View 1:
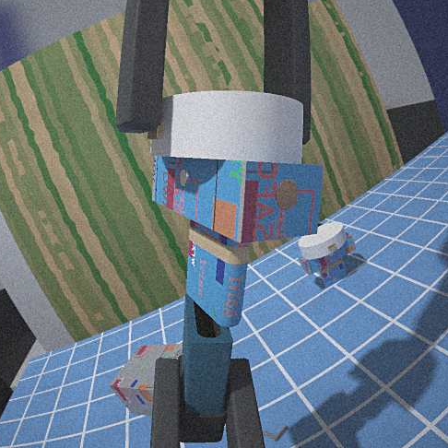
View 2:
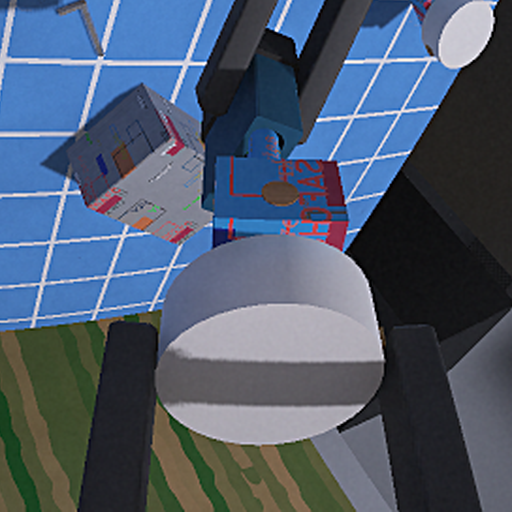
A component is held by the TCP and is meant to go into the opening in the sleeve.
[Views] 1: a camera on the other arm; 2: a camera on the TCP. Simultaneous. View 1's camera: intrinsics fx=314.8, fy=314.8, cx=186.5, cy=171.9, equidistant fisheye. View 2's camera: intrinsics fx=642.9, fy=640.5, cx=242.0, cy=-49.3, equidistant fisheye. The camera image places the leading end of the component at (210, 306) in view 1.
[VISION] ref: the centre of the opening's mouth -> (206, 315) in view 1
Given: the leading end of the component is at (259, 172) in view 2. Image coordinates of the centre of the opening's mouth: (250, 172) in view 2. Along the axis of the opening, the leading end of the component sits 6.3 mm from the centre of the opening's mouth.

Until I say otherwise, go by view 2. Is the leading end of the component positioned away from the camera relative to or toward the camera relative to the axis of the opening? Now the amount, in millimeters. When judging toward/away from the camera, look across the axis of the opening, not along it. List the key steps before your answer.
View 2: tip at (259, 172), opening at (250, 172)
View 1: tip at (210, 306), opening at (206, 315)
Let g be the gap along the axis, d the offset away from view 2's camera, and s the offset to the right in view 2
s ≈ 2.3 mm
In view 2 it looks -0.1 mm out along the axis: 0.65 g + 0.76 d - 0.01 s = -0.1
In view 1 it looks 2.7 mm out along the axis: 0.88 g + 0.39 d - 0.27 s = 2.7
Solving: g = 6.1 mm, d = -5.4 mm
So: toward, 5.4 mm
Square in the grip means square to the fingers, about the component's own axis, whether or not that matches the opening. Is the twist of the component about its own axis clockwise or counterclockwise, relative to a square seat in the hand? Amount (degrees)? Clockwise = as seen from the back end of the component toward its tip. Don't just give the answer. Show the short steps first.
Across its tip, its midline runs from (246, 171) to (273, 172)
Square in the fingers, that would run from (246, 171) to (273, 172)
So it's rolled about 0°
So: 0°
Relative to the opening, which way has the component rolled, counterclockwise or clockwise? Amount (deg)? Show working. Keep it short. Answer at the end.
Across its tip, its midline runs from (246, 171) to (273, 172)
Matched to the opening, that would run from (247, 167) to (271, 176)
So it's rolled about 22° counterclockwise
So: counterclockwise, 22°
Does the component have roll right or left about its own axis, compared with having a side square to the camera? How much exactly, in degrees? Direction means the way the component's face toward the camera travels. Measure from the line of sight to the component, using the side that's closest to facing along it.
right, 6°
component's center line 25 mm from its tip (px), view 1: (217, 226)
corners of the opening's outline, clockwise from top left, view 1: (192, 296), (212, 297), (222, 337), (197, 337)
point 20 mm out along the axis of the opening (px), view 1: (210, 257)
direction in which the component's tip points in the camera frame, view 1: [-0.05, 1.00, 0.05]
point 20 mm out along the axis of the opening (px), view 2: (251, 230)
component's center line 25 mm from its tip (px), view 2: (263, 250)
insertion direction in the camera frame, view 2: [-0.01, -0.36, 0.93]
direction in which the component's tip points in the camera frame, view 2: [-0.01, -0.36, 0.93]
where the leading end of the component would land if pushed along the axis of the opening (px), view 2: (259, 155)
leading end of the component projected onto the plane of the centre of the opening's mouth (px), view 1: (209, 324)
